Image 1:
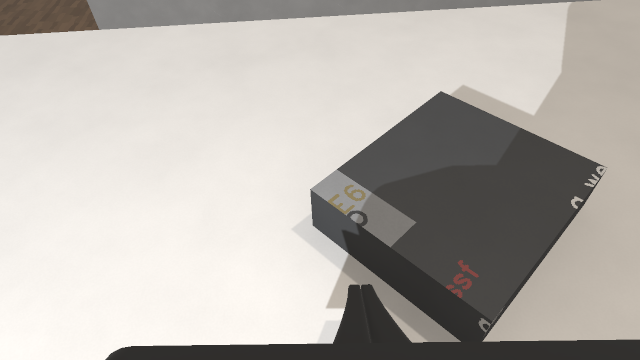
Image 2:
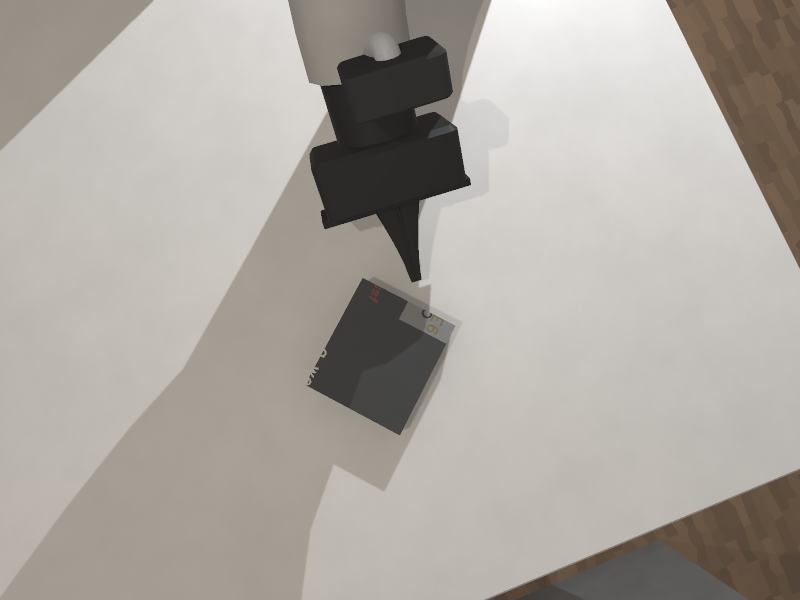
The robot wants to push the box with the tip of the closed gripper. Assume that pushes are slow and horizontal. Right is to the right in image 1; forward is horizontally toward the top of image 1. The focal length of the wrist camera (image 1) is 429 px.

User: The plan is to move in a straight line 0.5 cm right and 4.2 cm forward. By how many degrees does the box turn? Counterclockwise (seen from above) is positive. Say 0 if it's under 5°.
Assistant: -15

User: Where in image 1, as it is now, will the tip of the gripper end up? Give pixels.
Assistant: (367, 213)

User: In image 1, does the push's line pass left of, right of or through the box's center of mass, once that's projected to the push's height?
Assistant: Left of it
